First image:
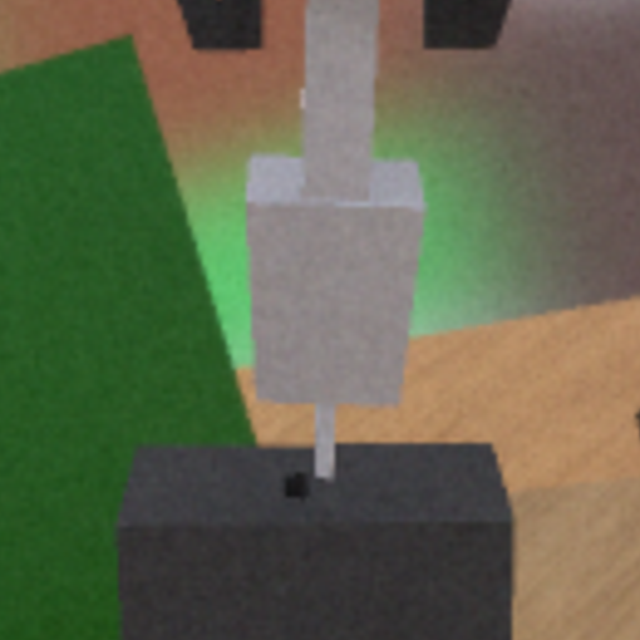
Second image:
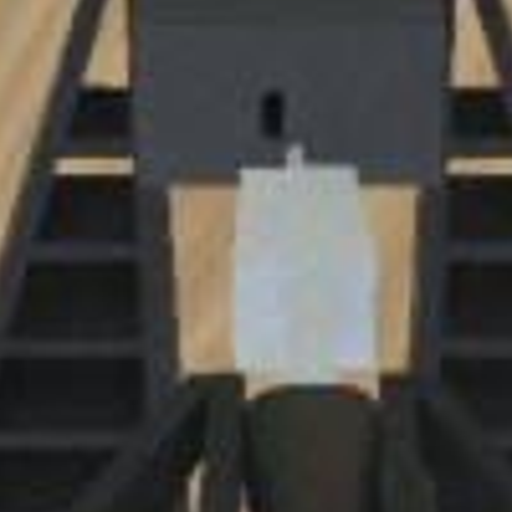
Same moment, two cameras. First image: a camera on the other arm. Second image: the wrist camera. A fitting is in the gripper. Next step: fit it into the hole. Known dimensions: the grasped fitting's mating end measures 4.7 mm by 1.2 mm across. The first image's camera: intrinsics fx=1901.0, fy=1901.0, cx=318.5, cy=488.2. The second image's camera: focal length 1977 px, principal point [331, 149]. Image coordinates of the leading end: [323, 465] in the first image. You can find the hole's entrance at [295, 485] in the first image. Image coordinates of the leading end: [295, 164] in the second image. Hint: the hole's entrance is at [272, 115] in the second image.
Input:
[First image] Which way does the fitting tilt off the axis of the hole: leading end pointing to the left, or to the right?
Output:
Left
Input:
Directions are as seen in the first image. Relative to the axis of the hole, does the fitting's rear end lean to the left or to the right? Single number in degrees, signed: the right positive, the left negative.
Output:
2
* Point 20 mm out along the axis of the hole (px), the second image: [267, 251]
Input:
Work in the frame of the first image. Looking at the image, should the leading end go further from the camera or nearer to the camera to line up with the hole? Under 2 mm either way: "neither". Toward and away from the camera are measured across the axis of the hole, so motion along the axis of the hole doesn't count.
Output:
Further
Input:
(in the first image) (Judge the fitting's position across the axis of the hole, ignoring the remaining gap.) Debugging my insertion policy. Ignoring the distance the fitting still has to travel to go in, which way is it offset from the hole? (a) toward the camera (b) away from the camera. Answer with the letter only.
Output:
a
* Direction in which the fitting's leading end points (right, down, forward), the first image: [-0.03, 0.91, 0.42]
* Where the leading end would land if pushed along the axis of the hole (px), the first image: [323, 501]
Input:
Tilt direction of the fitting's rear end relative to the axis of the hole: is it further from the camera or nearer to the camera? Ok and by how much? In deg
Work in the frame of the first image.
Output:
Nearer, 5°
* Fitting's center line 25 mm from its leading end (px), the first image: [337, 97]
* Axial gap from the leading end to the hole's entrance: 2.6 mm
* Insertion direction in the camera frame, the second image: [-0.01, -0.54, 0.84]
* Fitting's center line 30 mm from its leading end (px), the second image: [309, 413]
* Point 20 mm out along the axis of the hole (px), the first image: [291, 200]
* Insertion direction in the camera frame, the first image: [0.01, 0.94, 0.34]
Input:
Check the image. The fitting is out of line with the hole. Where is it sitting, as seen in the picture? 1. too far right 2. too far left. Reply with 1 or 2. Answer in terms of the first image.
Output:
1
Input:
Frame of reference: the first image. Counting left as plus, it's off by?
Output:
-1.9 mm
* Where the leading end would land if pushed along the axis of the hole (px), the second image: [295, 148]
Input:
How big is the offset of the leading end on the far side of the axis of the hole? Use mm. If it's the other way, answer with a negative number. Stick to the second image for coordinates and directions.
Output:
3.2
